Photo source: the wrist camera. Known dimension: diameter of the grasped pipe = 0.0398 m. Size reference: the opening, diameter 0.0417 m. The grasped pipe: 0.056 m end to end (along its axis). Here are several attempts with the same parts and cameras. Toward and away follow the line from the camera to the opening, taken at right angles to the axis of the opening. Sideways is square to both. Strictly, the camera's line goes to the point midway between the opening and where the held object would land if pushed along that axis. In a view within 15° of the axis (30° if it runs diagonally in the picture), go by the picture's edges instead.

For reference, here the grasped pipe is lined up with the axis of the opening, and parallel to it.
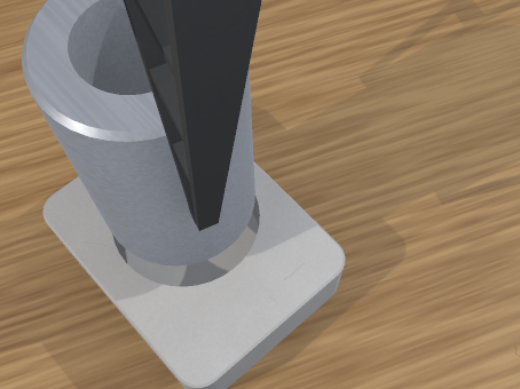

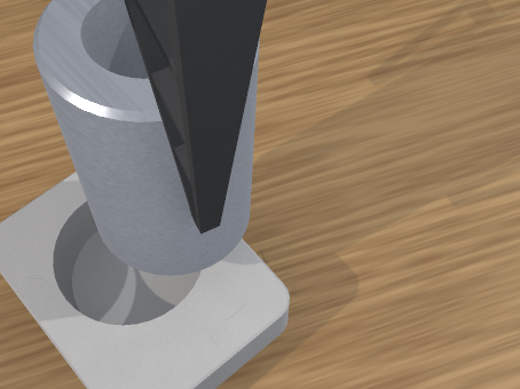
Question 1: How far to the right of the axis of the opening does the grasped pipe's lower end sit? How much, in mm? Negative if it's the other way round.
16

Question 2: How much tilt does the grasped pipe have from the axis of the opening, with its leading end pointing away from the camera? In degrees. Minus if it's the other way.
-4

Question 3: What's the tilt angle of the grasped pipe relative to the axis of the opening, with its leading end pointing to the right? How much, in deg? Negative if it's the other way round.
-6
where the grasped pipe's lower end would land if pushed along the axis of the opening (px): (180, 229)

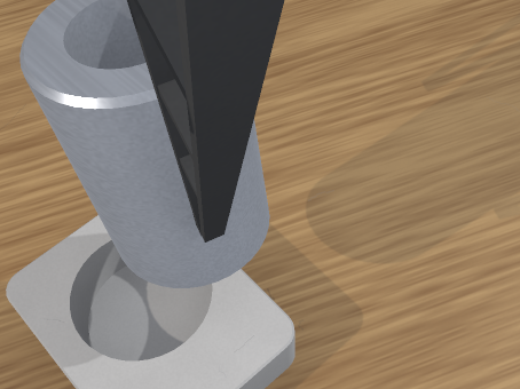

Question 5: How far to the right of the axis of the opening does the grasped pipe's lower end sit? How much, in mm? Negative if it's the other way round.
20

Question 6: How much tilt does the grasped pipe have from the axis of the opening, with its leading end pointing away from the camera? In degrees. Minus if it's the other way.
-7

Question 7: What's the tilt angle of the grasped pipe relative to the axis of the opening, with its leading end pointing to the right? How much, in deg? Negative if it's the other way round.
0
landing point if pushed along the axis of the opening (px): (206, 269)

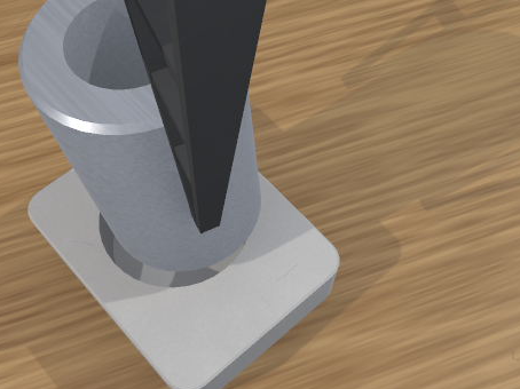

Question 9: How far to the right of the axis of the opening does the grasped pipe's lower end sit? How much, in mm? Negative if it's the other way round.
3

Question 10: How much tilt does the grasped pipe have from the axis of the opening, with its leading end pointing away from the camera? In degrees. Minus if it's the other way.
-3

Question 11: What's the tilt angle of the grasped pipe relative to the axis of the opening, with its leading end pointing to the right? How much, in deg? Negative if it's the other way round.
3
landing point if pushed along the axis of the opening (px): (188, 216)

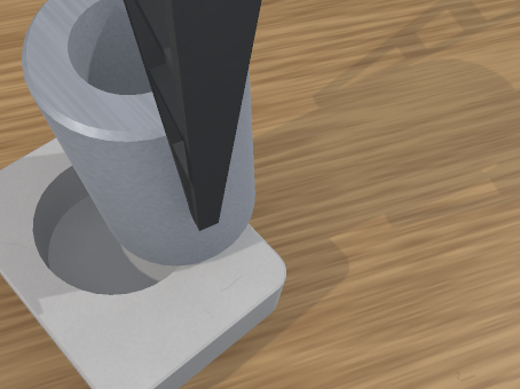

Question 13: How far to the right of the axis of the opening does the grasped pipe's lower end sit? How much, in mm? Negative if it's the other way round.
17

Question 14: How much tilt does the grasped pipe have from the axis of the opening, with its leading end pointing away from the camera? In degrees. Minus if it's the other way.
2

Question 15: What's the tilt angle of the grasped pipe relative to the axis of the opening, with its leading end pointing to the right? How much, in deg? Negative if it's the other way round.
7
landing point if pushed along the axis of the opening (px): (179, 201)

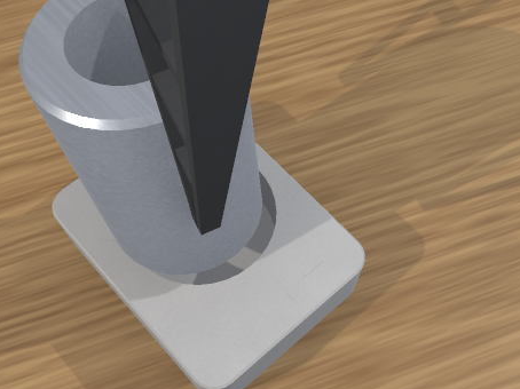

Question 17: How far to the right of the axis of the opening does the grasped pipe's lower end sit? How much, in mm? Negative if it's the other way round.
-3

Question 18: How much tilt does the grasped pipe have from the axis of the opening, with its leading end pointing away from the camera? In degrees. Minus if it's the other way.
-5

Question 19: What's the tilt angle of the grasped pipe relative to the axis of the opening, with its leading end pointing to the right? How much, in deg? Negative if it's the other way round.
2
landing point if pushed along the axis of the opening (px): (189, 218)

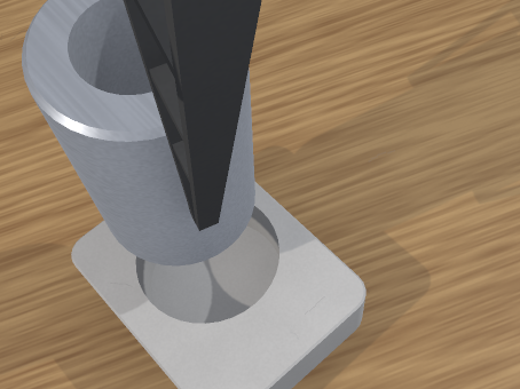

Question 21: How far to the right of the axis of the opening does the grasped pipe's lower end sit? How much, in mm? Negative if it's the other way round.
-1

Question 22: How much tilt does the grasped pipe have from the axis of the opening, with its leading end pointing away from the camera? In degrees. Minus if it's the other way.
5

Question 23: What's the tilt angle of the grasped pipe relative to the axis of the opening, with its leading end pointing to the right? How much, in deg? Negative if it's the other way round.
-3
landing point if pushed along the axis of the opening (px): (194, 233)
